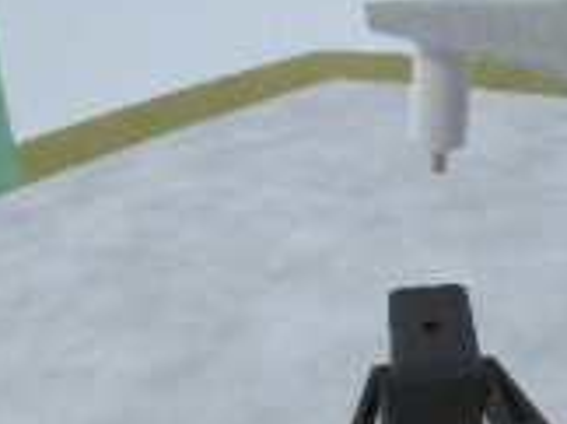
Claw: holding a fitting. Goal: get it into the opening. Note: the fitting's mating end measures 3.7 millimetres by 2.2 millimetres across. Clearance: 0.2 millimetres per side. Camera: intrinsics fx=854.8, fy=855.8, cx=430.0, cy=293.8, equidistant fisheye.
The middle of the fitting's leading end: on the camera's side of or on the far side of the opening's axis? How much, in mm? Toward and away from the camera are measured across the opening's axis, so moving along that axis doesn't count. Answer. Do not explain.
6.8 mm to the camera's side

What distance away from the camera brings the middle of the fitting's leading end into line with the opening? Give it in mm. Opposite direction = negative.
6.8

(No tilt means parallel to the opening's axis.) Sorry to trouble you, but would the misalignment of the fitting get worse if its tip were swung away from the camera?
Yes

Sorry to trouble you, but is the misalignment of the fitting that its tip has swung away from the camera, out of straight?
Yes

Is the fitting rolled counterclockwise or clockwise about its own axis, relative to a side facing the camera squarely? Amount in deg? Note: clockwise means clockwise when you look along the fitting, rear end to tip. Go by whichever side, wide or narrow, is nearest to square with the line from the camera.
Can't tell exactly from this view: somewhere between 4.0 degrees clockwise and 57.0 degrees counterclockwise. I'd look again from closer, or from another side.

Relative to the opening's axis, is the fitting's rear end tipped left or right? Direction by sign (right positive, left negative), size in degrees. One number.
4.4

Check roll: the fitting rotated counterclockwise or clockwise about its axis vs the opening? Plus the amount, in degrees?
Unclear from this view: somewhere between 32.0 degrees clockwise and 29.0 degrees counterclockwise. A closer look or another angle would help.

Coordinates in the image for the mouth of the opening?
(431, 327)

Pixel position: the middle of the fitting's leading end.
(437, 168)

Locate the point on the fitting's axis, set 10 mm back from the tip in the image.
(440, 101)

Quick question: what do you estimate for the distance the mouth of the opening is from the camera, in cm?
13.7 cm

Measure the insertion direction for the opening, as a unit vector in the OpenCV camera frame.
[0.05, 0.87, 0.49]

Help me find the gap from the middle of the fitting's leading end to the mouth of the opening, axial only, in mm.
29.6

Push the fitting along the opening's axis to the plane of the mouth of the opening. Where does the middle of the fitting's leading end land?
(446, 349)
